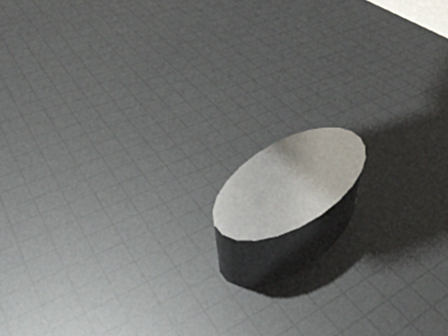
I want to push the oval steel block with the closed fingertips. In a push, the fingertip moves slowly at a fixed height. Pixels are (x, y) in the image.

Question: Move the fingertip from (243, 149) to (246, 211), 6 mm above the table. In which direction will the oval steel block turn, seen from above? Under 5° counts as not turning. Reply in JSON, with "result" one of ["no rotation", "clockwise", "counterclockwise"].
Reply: {"result": "counterclockwise"}
